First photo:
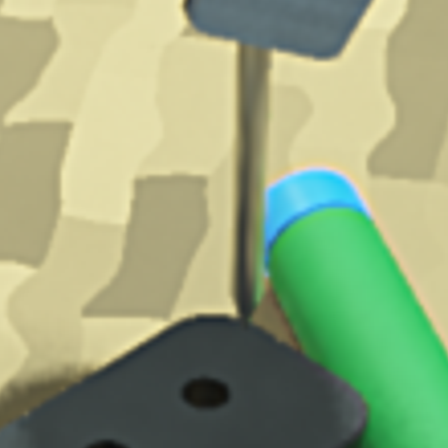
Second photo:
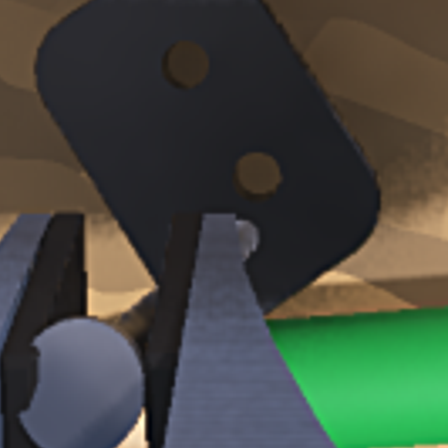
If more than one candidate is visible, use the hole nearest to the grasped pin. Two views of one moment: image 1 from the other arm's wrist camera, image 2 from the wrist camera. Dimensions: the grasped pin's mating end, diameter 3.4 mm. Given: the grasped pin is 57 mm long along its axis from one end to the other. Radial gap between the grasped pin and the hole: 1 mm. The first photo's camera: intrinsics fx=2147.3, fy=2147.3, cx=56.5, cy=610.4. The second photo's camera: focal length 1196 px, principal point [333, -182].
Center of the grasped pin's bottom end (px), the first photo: [245, 327]
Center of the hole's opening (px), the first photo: [205, 393]
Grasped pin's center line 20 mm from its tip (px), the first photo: [249, 178]
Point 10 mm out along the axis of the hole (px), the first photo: [210, 319]
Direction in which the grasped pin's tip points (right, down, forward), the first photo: [0.05, 0.62, 0.79]
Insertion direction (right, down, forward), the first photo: [0.00, 0.69, 0.73]
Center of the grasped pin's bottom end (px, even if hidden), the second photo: [250, 229]
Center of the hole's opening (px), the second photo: [256, 177]
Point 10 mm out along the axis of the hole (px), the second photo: [249, 194]
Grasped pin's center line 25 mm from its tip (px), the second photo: [199, 276]
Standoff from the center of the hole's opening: 8.5 mm
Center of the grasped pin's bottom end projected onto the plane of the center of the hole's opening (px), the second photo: [256, 212]
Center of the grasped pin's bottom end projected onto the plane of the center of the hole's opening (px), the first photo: [240, 389]
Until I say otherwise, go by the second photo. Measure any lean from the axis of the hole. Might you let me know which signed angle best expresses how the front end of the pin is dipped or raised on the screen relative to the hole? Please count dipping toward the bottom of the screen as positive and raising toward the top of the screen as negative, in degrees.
+3°
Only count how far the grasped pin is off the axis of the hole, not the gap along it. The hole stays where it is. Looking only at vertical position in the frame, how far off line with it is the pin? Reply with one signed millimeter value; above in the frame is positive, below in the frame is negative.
-3.8 mm
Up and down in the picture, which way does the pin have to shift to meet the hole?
Up
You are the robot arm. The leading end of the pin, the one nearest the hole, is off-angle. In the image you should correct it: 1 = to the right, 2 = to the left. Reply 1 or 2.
2
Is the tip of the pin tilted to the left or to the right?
The tip is tilted to the right.
